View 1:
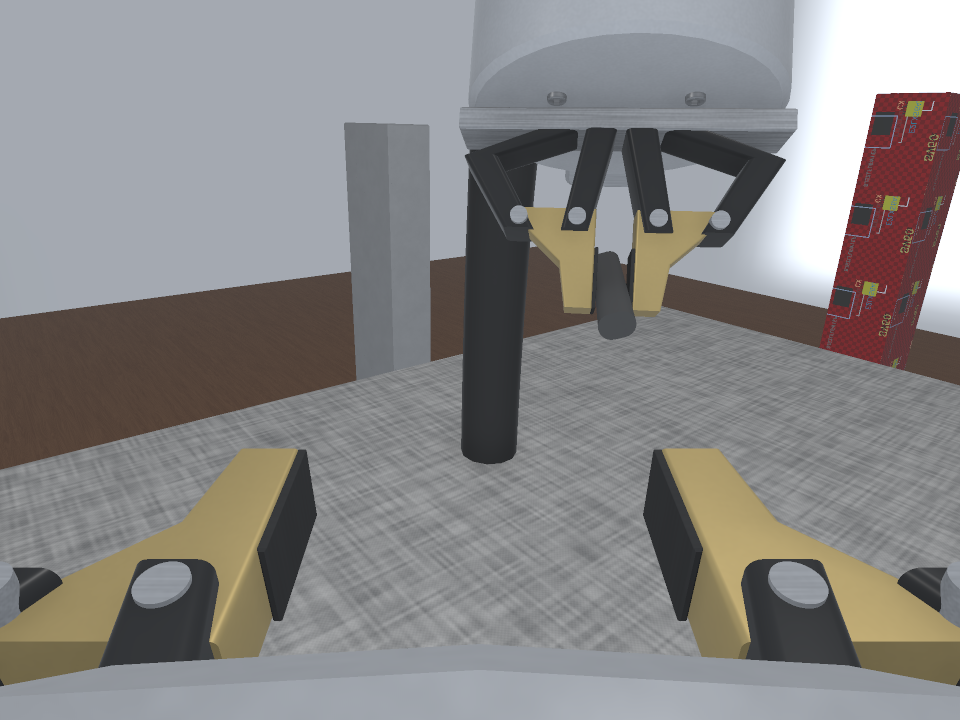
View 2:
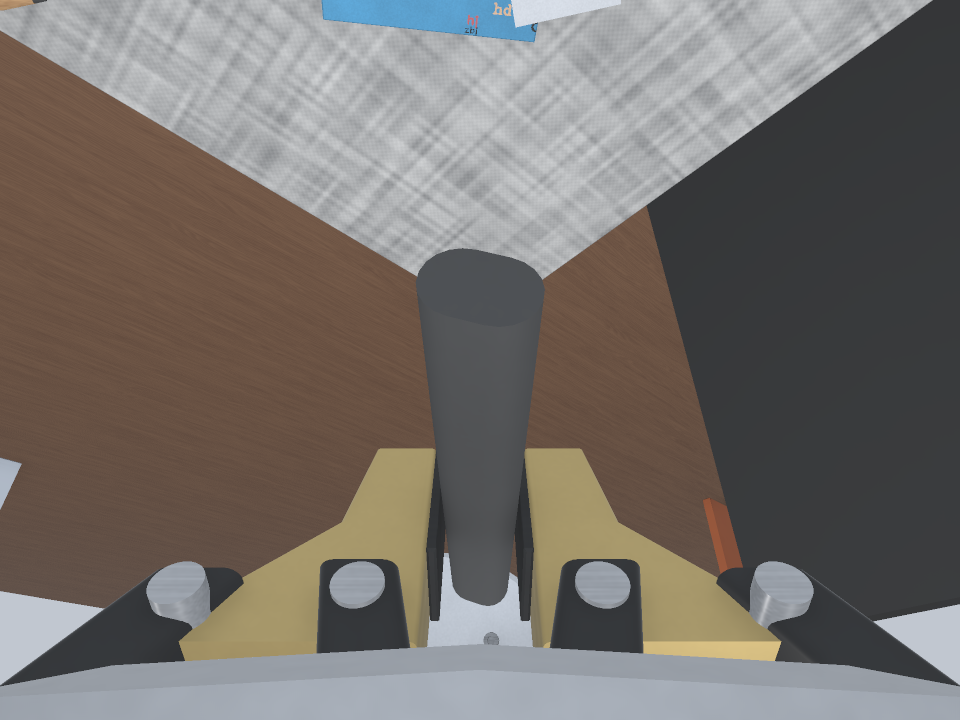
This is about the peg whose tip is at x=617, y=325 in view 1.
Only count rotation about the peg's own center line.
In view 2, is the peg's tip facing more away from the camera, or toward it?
away
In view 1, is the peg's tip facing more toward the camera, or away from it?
toward
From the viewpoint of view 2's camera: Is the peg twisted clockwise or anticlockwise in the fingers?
clockwise
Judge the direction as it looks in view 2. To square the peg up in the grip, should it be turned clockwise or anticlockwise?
anticlockwise
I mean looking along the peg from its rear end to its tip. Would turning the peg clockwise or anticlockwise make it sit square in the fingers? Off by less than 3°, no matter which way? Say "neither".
anticlockwise
